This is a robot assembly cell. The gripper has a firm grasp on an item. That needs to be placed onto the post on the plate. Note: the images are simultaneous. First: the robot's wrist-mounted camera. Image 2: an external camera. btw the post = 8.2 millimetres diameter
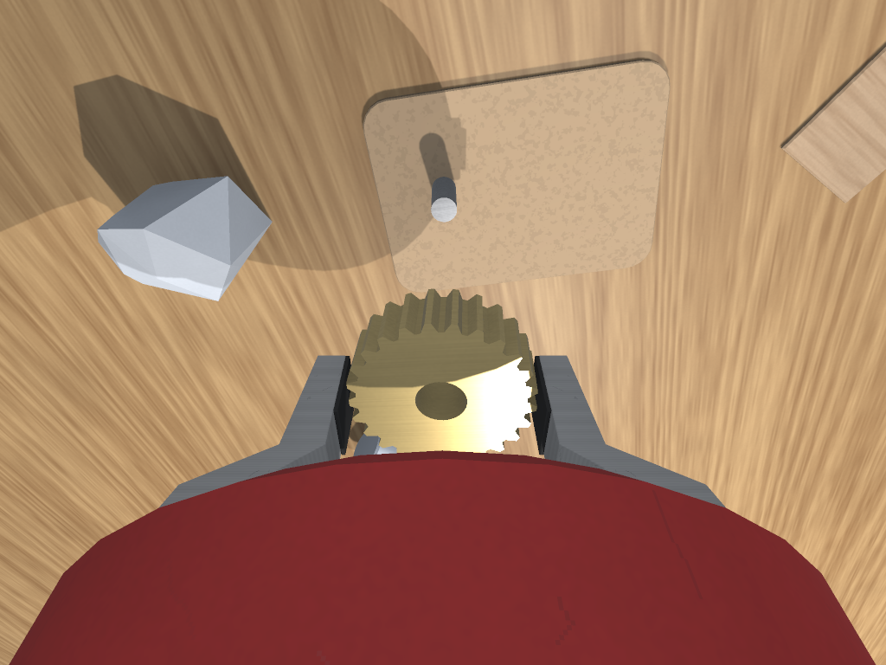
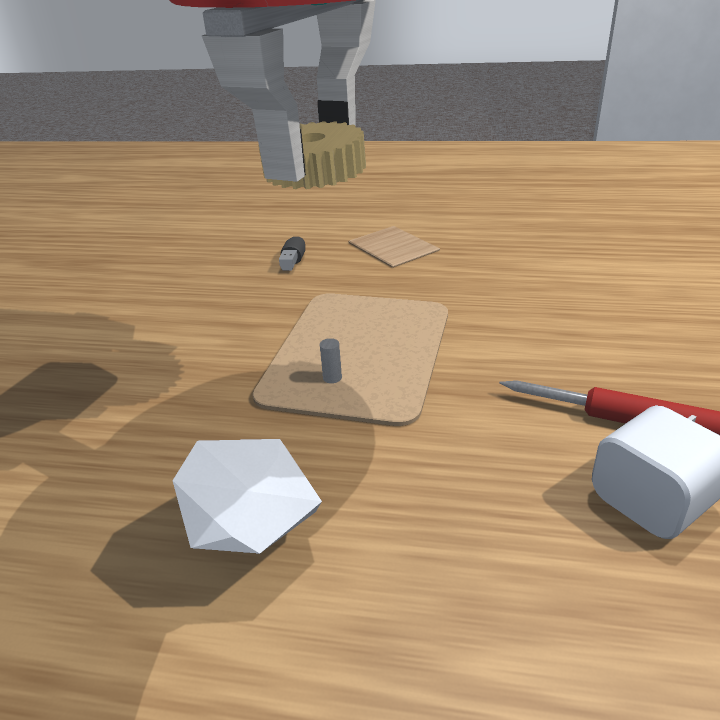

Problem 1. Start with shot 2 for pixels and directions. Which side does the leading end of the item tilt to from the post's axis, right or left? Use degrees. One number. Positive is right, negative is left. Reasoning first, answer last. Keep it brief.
Leading end at (315, 169)
10 mm back along its center line: (311, 140)
If it were straight, that would be at (312, 140)
The difference has a component of 1.0 px left
At about 2.95 px/mm, that's 1.0 / 2.95 = 0.3 mm
Its tail end leans asin(0.3 / 10) = 2° that way, so its leading end points right
So: 2
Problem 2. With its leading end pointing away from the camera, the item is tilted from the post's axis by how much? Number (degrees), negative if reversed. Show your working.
If it were straight, the item would be seen about 72° from end-on
It's seen about 71° from end-on
Its tail end leans 72 - 71 = 1° closer to the camera, so its leading end points farther from the camera
So: 1
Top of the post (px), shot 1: (444, 210)
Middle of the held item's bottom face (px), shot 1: (443, 363)
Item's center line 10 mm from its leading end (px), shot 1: (441, 397)
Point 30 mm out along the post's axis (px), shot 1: (444, 256)
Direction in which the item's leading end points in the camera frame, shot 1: [0.04, -0.59, 0.81]
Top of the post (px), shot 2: (329, 343)
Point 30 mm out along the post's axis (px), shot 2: (323, 278)
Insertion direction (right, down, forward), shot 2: [0.05, 0.82, 0.57]
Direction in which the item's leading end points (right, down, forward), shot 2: [0.08, 0.80, 0.59]
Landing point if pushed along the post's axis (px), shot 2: (330, 344)
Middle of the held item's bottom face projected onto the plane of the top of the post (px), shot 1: (443, 212)
